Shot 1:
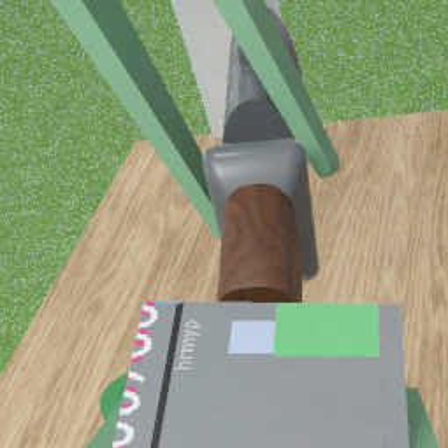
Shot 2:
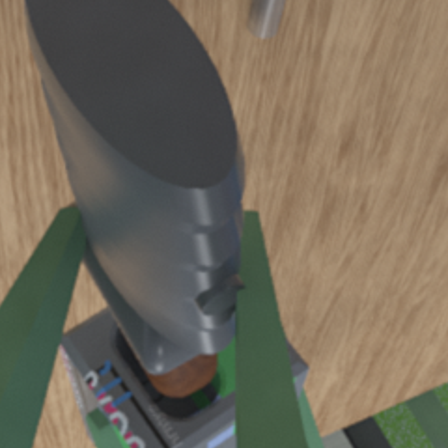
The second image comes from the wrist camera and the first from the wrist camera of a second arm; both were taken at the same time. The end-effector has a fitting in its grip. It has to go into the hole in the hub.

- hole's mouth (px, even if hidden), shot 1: x=257, y=370
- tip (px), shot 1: x=261, y=335
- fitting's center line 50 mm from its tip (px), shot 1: x=266, y=172
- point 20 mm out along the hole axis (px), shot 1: x=264, y=292
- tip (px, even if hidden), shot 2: x=165, y=339
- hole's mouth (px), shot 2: x=167, y=358
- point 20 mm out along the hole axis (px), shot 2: x=165, y=319
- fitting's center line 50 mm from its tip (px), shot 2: x=148, y=218
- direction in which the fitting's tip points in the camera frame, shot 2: [0.01, 0.44, 0.90]
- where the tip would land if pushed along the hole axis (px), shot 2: x=166, y=356
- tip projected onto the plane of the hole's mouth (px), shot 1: x=258, y=372

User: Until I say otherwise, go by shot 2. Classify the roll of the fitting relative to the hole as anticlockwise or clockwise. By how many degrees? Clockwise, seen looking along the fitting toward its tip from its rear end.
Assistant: clockwise, 5°

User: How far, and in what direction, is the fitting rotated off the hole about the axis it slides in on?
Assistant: 5 degrees clockwise

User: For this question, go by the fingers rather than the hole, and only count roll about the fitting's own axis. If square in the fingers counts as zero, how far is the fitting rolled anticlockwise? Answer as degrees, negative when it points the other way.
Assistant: 32

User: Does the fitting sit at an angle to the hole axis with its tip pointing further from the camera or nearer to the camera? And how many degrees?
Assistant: further, 1°
